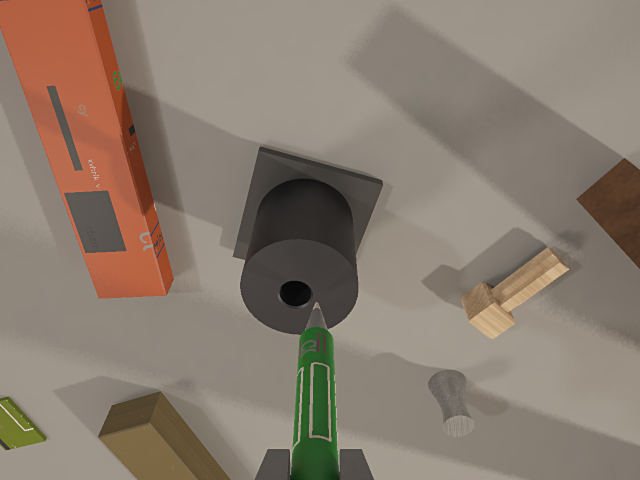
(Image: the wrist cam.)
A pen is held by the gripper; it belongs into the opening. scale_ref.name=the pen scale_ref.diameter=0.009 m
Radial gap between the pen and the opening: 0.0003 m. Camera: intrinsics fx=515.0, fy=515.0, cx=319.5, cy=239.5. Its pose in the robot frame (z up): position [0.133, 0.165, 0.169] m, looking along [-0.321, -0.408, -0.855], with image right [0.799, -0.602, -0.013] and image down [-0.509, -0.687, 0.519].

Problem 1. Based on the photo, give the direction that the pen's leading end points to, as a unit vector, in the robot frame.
[-0.09, -0.09, -0.99]

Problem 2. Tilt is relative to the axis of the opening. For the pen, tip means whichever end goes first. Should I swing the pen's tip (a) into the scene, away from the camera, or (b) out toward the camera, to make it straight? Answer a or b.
b

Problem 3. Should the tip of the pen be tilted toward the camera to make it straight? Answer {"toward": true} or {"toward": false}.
{"toward": true}

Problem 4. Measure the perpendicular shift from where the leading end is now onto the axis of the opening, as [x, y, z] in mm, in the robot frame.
[-5.3, 3.9, 0.0]

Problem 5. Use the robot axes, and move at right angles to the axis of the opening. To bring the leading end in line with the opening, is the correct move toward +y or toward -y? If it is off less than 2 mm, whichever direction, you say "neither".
+y

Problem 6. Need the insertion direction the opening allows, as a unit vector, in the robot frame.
[0.00, 0.00, -1.00]
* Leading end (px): (316, 303)
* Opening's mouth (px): (295, 294)
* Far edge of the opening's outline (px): (294, 307)
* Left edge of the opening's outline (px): (279, 294)
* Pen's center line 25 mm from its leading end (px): (316, 355)
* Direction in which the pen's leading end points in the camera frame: [0.00, -0.41, 0.91]
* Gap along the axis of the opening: 4.1 mm
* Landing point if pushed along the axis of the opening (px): (317, 294)
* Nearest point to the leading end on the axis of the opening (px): (294, 303)
